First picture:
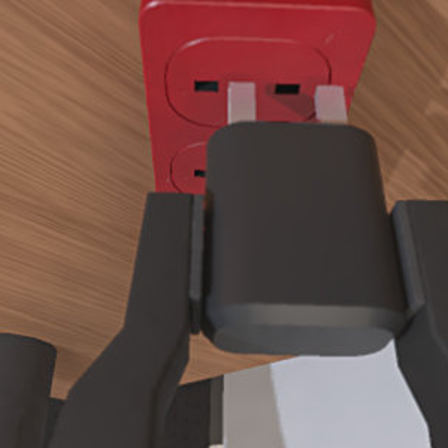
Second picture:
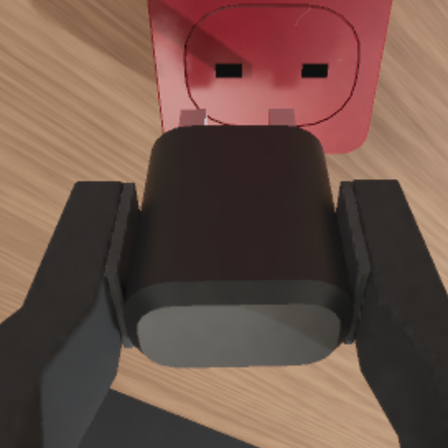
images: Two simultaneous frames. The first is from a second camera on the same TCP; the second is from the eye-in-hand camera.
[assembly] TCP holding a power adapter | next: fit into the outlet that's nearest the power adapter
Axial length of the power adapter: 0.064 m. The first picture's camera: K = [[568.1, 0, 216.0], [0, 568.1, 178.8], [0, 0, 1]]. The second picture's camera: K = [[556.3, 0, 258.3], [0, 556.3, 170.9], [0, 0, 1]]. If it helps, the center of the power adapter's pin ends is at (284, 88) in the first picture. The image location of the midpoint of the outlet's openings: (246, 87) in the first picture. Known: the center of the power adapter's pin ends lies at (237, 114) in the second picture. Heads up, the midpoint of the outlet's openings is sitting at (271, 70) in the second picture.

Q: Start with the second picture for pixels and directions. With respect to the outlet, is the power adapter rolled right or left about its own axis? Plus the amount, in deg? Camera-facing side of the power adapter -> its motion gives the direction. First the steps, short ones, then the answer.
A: Across its tip, its midline runs from (181, 114) to (292, 114)
Matched to the outlet, that would run from (181, 114) to (292, 114)
So it's rolled about 0°
So: 0°

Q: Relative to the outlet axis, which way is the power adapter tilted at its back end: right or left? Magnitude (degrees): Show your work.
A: Tip at (237, 114)
50 mm back along its center line: (238, 269)
If it were straight, that would be at (238, 269)
The difference has a component of 0.0 px right
At about 5.37 px/mm, that's 0.0 / 5.37 = 0.0 mm
Its back end leans asin(0.0 / 50) = 0° that way
So: 0°

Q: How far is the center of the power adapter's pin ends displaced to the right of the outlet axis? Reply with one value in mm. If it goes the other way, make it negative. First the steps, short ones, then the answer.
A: Tip at (237, 114), outlet at (271, 70)
Gap along the axis ≈ 7.4 mm
Pushed straight in, it lands at (237, 98)
Its miss has a component of 36.0 px left
Scale that way ≈ 3.85 px/mm
Offset = 36.0 / 3.85 = 9.4 mm
So: -9.4

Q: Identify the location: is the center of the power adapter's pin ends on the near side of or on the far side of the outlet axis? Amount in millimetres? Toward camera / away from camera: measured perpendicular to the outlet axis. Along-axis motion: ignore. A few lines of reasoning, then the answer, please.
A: The second picture: tip at (237, 114), outlet at (271, 70)
The first picture: tip at (284, 88), outlet at (246, 87)
Let g be the gap along the axis, d the offset away from the second picture's camera, and s the offset to the right in the second picture
s ≈ -9.3 mm
In the second picture it looks 9.9 mm out along the axis: 0.51 g + 0.86 d + 0.05 s = 9.9
In the first picture it looks 0.4 mm out along the axis: 0.74 g - 0.68 d - 0.02 s = 0.4
Solving: g = 7.4 mm, d = 7.7 mm
So: 7.7 mm to the far side

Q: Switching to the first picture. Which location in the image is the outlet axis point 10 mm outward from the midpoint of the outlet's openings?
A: (247, 116)

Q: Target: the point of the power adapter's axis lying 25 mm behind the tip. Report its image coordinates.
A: (290, 170)

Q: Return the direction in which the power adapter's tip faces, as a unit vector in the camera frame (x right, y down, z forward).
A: [0.02, -0.84, 0.55]

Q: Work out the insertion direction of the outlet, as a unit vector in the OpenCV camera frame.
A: [0.02, -0.84, 0.55]

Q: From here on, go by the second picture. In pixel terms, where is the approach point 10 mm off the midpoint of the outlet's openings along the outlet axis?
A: (274, 92)

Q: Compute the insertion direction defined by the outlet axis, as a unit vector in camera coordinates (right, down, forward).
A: [-0.03, -0.66, 0.75]

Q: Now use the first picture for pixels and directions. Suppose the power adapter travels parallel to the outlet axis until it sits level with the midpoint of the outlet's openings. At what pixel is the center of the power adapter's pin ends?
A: (283, 67)

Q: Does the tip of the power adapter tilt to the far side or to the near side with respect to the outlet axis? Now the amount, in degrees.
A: 0°
